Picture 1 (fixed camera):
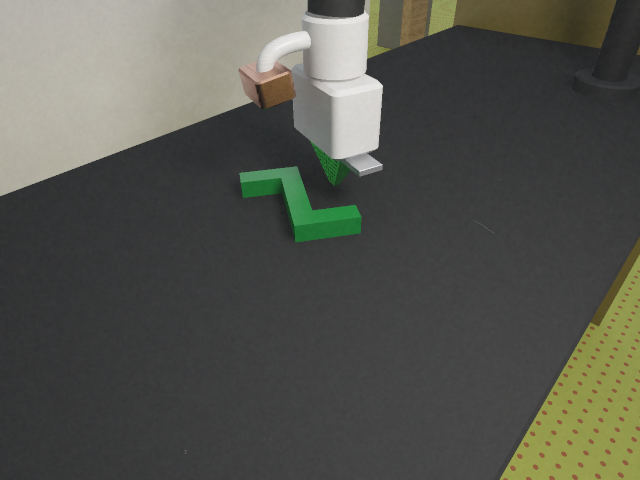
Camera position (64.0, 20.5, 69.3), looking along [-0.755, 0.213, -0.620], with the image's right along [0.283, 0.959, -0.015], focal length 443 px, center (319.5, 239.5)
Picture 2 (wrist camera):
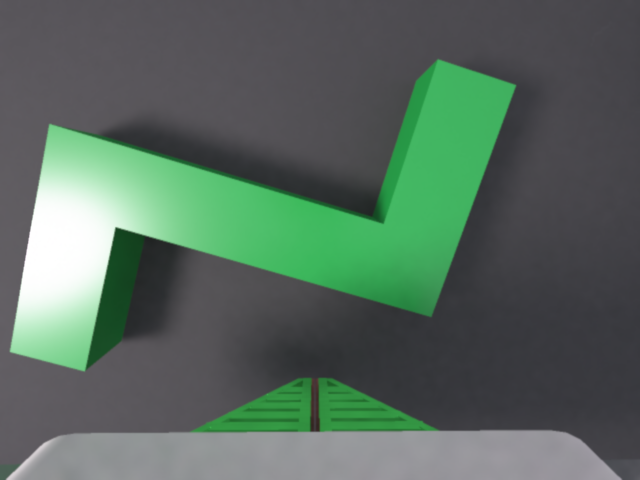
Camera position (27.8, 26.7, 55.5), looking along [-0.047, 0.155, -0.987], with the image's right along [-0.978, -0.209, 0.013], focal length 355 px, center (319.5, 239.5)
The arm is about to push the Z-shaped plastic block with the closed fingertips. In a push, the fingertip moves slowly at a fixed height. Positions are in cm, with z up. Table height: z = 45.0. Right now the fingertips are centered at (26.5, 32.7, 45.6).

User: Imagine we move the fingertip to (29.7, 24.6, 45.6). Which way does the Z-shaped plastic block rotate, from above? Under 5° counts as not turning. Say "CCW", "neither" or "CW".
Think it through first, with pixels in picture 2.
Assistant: The push goes from (315, 386) to (261, 88).
In picture 2, it goes mostly up.
The center of mass is at (256, 221).
The push's line passes right of the center of mass.
Pushing up, right of the center of mass, turns it counterclockwise.
Answer: CCW
